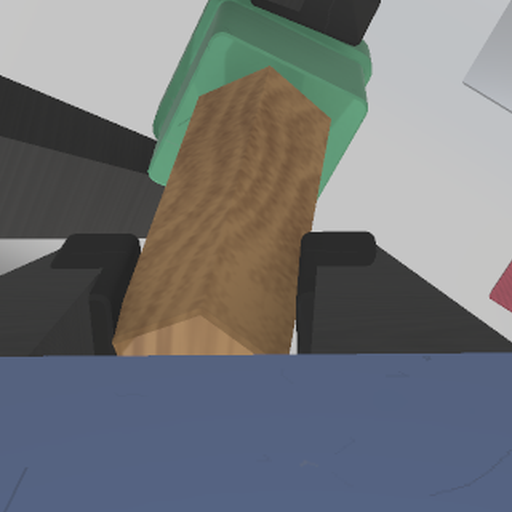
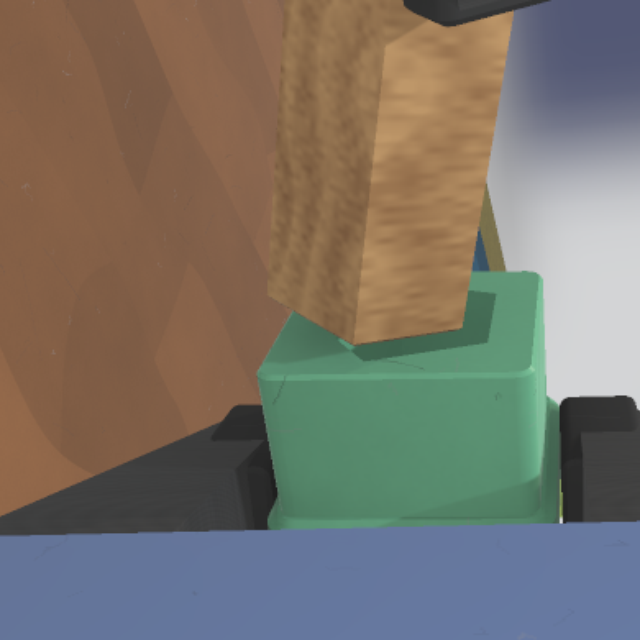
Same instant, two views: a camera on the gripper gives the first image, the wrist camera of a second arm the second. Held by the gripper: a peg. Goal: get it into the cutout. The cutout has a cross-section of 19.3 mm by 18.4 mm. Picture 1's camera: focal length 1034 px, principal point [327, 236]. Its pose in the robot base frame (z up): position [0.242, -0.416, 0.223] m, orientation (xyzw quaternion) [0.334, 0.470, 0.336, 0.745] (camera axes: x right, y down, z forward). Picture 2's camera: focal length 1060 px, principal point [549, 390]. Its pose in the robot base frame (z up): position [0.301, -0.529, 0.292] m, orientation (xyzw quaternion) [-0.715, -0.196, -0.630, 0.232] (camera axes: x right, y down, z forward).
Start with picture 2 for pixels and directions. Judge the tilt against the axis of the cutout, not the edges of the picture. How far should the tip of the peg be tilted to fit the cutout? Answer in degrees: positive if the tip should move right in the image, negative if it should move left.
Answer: +12°

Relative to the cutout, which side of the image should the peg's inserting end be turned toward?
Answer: Right

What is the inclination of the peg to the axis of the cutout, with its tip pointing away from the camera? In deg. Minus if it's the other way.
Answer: 4

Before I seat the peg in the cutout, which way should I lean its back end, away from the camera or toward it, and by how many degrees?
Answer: Away from the camera, by 4 degrees.

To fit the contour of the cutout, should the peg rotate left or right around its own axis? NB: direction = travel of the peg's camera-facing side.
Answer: left

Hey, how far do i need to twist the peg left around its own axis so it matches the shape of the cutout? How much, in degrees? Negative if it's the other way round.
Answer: 19
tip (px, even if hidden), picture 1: [263, 123]
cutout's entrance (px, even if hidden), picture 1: [256, 142]
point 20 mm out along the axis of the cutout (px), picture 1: [250, 204]
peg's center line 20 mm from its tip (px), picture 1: [240, 208]
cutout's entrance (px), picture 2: [411, 318]
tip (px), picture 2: [369, 302]
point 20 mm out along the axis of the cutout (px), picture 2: [392, 121]
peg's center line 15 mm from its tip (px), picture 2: [385, 159]
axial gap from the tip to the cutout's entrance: 0.21 cm
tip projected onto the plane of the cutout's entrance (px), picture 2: [371, 321]
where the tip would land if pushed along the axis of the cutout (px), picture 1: [264, 118]
